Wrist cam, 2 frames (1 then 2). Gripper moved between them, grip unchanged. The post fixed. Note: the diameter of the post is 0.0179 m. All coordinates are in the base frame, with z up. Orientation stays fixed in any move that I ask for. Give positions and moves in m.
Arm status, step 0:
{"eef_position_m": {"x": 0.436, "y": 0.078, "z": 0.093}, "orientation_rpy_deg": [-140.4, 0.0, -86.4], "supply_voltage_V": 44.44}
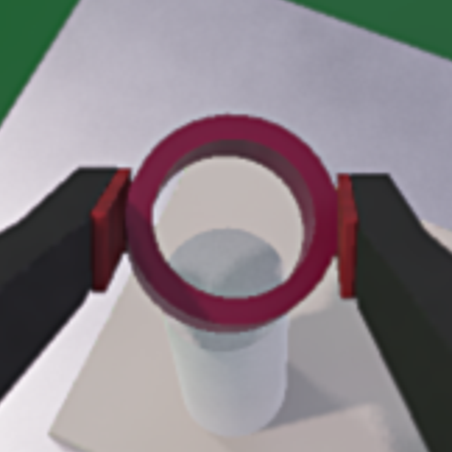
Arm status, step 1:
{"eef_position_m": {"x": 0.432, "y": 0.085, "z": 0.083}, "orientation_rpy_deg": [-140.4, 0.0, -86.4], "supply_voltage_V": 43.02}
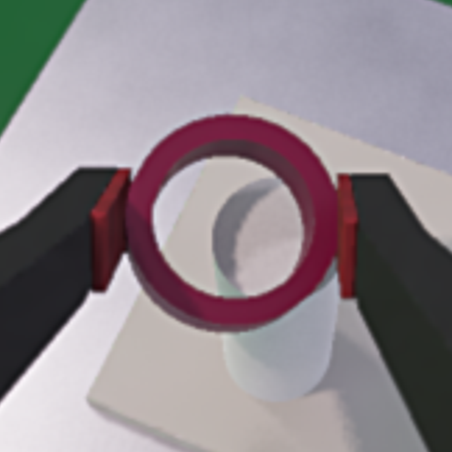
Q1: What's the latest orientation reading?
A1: [-140.4, 0.0, -86.4]
